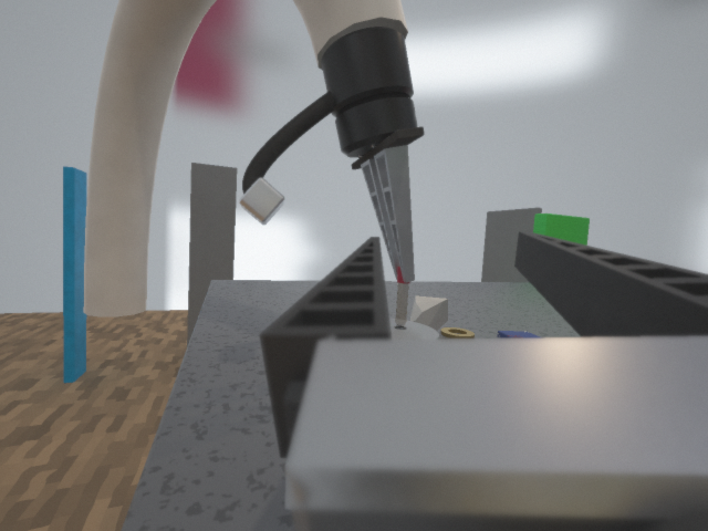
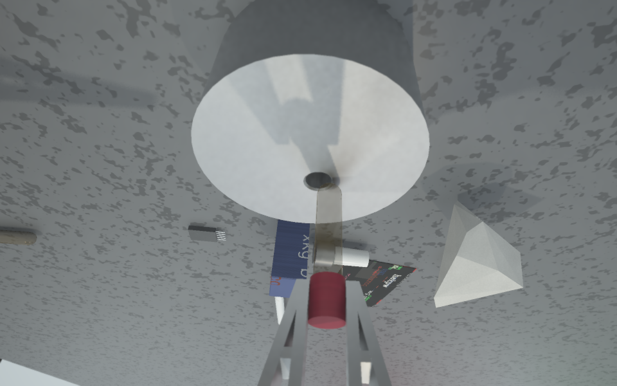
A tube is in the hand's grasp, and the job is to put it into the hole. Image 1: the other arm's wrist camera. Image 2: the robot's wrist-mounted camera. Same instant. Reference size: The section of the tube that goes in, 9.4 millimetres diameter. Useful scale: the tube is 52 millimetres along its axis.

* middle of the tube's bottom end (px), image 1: (400, 326)
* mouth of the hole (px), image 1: (400, 327)
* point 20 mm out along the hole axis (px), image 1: (402, 304)
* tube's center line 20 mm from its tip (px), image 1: (402, 303)
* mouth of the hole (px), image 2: (318, 181)
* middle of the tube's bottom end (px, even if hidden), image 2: (329, 185)
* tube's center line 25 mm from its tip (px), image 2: (328, 242)
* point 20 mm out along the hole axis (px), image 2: (316, 226)
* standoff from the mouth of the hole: 0 mm
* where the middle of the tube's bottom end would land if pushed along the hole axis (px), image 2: (329, 185)
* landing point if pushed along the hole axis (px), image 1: (400, 326)
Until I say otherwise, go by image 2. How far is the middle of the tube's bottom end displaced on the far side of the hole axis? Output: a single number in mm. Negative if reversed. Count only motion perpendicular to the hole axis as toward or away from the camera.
2
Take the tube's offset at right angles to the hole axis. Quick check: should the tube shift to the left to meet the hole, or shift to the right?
It should shift to the left.
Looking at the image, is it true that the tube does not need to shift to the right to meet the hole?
Yes
